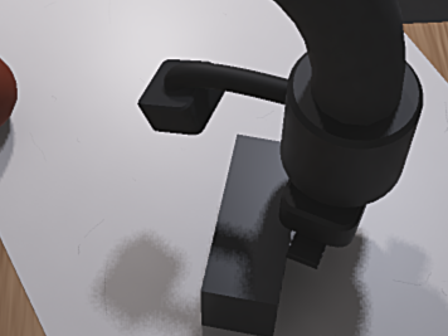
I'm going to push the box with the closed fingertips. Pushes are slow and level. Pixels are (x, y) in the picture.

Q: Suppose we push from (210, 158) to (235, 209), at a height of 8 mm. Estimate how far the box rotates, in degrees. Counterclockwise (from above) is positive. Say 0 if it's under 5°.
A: -12
